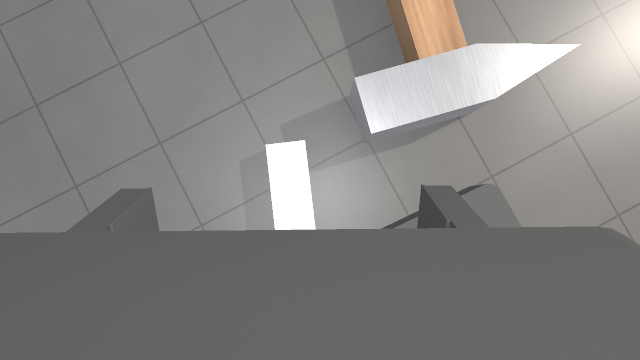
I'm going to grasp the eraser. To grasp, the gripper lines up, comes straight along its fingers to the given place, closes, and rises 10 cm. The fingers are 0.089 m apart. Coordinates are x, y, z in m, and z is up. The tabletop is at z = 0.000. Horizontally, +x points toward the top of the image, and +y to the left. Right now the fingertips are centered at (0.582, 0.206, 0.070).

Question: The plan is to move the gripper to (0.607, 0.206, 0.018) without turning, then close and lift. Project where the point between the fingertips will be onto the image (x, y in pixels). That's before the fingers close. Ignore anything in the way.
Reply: (297, 157)

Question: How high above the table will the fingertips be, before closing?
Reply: 0.018 m

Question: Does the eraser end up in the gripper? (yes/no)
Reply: no

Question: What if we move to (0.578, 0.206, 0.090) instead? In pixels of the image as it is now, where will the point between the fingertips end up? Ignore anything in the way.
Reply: (282, 224)

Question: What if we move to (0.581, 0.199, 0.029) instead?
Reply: (310, 211)

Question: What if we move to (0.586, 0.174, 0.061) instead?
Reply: (377, 197)
